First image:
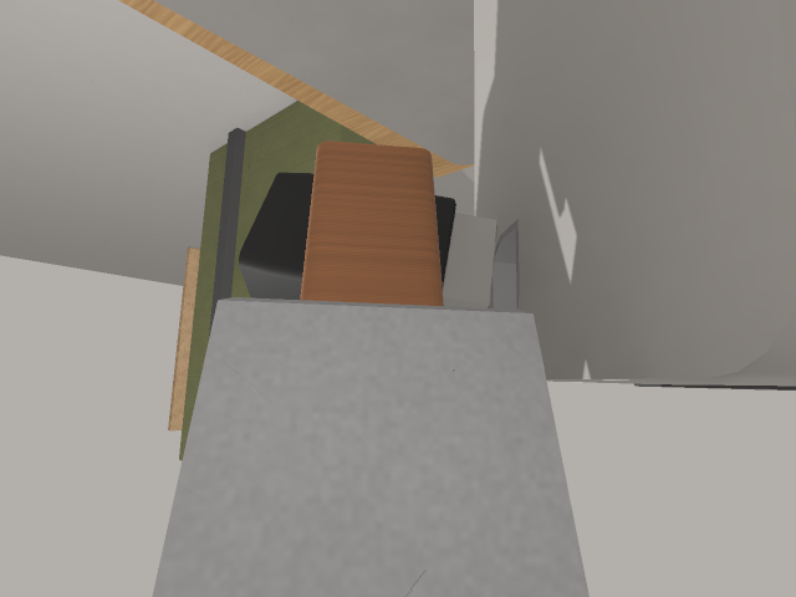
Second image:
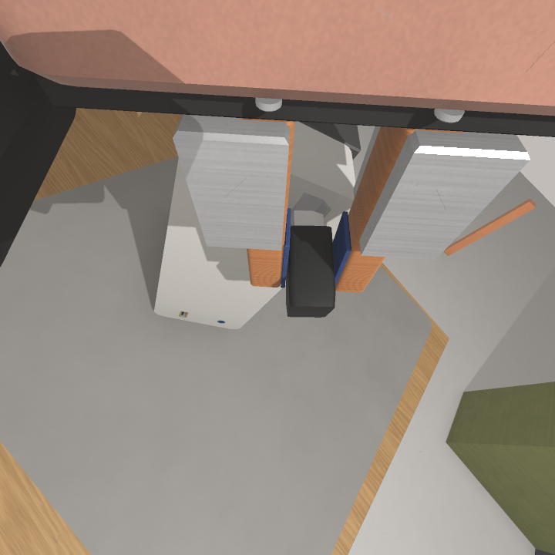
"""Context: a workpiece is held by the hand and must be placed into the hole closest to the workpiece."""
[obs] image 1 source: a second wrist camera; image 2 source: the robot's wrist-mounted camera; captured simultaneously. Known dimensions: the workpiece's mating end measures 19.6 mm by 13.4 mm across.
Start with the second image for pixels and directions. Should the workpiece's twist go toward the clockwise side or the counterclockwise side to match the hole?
clockwise

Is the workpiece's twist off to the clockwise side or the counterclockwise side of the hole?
counterclockwise

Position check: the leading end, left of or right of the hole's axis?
left

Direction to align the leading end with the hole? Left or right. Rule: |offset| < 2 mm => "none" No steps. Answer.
none

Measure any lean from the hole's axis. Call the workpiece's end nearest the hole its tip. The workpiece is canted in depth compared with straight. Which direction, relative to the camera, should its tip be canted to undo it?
Away from the camera

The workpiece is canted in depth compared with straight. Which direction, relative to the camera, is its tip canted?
Toward the camera

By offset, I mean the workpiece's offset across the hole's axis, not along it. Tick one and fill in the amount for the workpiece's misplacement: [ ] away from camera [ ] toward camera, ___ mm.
Away from camera, 1.1 mm
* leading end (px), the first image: (486, 281)
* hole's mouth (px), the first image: (504, 288)
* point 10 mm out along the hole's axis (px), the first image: (452, 286)
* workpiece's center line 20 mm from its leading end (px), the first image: (384, 262)
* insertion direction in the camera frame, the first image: [0.99, 0.04, 0.10]
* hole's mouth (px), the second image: (307, 214)
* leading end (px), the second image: (306, 221)
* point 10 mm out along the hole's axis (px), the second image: (307, 230)
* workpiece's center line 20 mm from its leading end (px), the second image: (307, 261)
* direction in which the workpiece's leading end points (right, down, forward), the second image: [0.01, -0.95, 0.31]
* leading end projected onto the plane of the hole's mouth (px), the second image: (306, 216)
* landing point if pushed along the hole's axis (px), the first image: (503, 282)

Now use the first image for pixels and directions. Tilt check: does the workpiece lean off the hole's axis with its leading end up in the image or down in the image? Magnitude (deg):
8° down
